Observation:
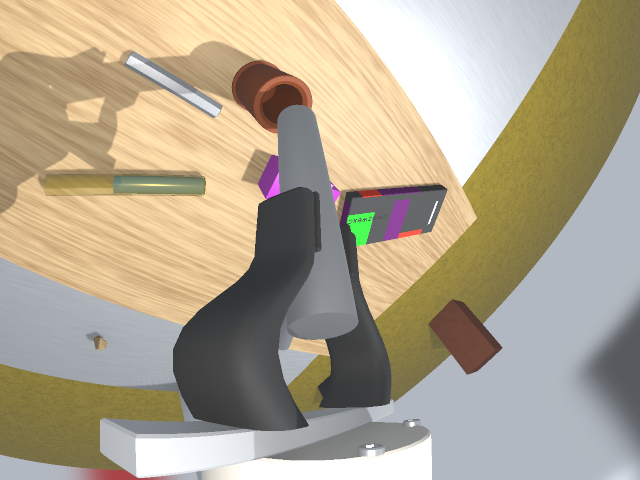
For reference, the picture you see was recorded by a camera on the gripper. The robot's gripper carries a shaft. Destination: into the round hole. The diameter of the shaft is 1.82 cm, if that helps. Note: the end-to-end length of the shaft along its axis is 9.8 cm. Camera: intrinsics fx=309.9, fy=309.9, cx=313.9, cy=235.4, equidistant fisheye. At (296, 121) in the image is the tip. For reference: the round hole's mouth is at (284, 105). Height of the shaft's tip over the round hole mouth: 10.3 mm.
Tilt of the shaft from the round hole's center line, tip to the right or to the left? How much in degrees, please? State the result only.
Right, 17 deg
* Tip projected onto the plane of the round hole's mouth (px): (289, 115)
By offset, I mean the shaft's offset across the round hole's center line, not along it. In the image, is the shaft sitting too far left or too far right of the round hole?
Right
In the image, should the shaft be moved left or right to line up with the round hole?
Left
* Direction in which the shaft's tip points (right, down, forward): [-0.11, -0.78, 0.62]
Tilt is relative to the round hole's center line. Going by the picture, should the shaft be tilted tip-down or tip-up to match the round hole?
tip-down
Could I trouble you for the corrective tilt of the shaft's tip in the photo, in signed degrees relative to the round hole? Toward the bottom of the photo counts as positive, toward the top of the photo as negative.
+11°
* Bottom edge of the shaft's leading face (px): (297, 137)
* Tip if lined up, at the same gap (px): (291, 110)
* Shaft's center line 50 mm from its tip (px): (306, 194)
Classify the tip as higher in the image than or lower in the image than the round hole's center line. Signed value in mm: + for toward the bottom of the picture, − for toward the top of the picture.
+5.9
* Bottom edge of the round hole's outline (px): (284, 125)
